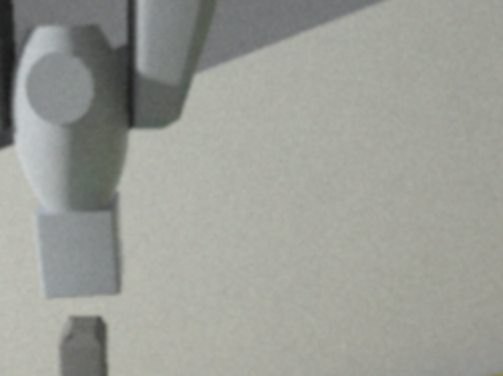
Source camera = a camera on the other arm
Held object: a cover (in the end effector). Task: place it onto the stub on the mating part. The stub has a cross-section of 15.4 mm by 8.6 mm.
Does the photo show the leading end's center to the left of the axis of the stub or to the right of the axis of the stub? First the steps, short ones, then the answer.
Leading end at (85, 281), stub at (83, 324)
Gap along the axis ≈ 9.3 mm
Pushed straight on, it lands at (86, 330)
Its miss has a component of 3.2 px right
Scale that way ≈ 5.28 px/mm
Offset = 3.2 / 5.28 = 0.6 mm
=> Right

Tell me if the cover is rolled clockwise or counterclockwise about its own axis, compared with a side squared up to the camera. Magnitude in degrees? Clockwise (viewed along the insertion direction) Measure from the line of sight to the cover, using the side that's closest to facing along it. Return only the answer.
Clockwise, 5°

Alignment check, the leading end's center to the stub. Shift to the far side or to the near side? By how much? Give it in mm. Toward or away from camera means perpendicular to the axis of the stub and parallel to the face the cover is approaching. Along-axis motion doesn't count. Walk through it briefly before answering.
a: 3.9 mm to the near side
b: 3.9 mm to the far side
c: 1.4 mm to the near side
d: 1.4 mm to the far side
Leading end at (85, 281), stub at (83, 324)
Gap along the axis ≈ 9.3 mm
Pushed straight on, it lands at (86, 330)
Its miss has a component of 6.3 px to the near side
Scale that way ≈ 1.6 px/mm
Offset = 6.3 / 1.6 = 3.9 mm
=> b

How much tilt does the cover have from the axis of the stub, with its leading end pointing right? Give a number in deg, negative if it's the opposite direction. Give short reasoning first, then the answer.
Leading end at (85, 281)
30 mm back along its center line: (70, 106)
If it were straight, that would be at (79, 106)
The difference has a component of 9.3 px left
At about 5.97 px/mm, that's 9.3 / 5.97 = 1.6 mm
Its back end leans asin(1.6 / 30) = 3° that way, so its leading end points right
=> +3

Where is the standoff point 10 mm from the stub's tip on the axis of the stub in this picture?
(81, 273)

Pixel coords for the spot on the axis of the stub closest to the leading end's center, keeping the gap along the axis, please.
(81, 276)
